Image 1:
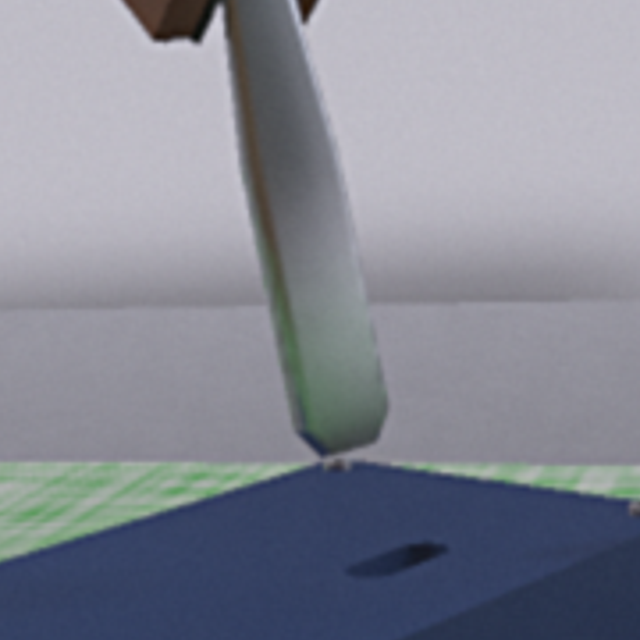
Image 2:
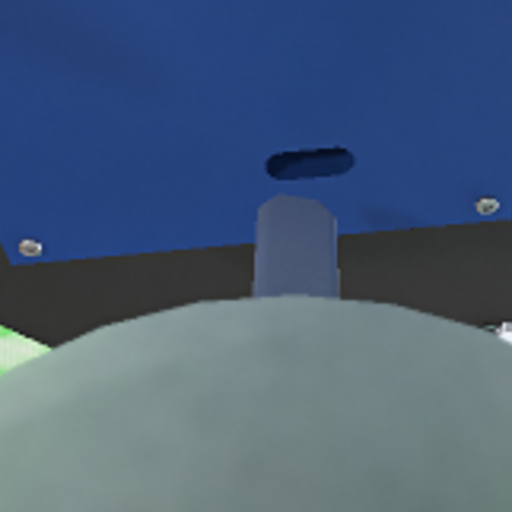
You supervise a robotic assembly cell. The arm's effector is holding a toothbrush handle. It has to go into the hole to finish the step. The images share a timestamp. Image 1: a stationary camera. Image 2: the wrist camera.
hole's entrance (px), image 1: (398, 559)
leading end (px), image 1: (348, 449)
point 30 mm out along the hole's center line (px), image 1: (384, 325)
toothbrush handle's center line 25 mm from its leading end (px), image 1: (309, 253)
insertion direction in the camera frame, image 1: [0.05, 0.98, 0.21]
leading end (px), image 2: (297, 202)
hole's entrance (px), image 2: (309, 164)
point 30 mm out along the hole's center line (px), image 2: (319, 287)
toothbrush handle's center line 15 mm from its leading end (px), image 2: (296, 258)
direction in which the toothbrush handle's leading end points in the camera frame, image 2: [-0.03, -0.71, 0.71]
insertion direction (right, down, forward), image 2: [-0.07, -0.80, 0.59]
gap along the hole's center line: 14.3 mm
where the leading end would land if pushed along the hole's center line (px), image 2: (293, 146)
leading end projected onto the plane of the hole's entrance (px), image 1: (355, 559)
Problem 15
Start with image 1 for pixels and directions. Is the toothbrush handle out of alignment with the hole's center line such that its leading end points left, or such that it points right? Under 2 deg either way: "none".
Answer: right
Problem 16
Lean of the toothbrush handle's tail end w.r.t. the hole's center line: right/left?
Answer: left
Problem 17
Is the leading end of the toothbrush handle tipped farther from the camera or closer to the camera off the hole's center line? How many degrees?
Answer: 4 deg closer
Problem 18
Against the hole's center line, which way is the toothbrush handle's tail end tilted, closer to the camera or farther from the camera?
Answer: farther
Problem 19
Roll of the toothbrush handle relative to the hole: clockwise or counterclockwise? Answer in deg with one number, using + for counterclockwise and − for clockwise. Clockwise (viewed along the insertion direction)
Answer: -16
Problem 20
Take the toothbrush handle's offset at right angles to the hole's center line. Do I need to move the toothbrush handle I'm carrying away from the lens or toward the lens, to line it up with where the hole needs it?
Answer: I need to move it toward the lens.
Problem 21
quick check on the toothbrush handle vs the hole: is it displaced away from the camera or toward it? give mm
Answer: away from the camera, 1.4 mm
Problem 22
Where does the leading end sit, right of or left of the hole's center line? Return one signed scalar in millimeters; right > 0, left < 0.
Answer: -5.4
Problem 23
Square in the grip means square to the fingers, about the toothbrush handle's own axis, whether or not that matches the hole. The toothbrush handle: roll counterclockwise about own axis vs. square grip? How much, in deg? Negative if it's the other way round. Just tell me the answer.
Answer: -10
